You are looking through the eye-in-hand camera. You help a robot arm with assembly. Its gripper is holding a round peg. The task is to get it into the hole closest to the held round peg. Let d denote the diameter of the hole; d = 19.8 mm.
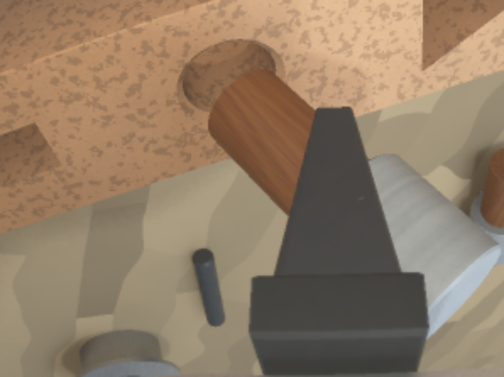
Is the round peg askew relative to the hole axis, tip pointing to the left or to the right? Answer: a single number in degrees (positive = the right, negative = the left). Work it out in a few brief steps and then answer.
Tip at (244, 106)
50 mm back along its center line: (427, 281)
If it were straight, that would be at (323, 329)
The difference has a component of 118.3 px to the right
At about 6.21 px/mm, that's 118.3 / 6.21 = 19.0 mm
Its back end leans asin(19.0 / 50) = 22° that way, so its tip points to the left
Answer: -22

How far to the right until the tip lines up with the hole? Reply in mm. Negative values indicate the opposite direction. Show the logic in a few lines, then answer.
Tip at (244, 106), hole at (231, 84)
Gap along the axis ≈ 6.3 mm
Pushed straight in, it lands at (237, 85)
Its miss has a component of 4.9 px to the right
Scale that way ≈ 4.88 px/mm
Offset = 4.9 / 4.88 = 1.0 mm
Answer: -1.0

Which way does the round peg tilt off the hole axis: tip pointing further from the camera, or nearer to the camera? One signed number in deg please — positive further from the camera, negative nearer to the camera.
-8

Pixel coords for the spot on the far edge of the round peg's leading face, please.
(250, 131)

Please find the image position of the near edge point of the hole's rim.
(220, 49)

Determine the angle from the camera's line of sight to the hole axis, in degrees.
44

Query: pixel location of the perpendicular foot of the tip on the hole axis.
(238, 104)
